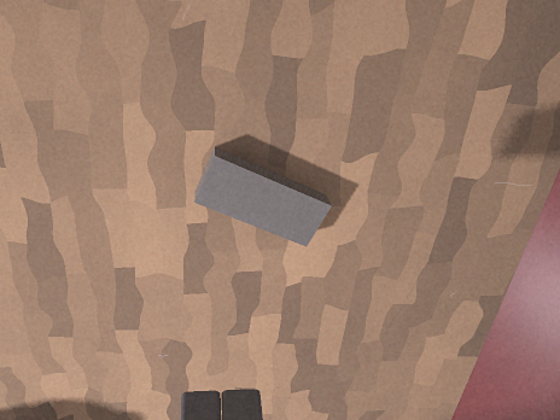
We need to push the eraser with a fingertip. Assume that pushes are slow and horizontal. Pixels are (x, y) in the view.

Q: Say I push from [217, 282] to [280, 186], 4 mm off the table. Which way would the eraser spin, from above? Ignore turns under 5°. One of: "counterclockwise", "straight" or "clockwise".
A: counterclockwise
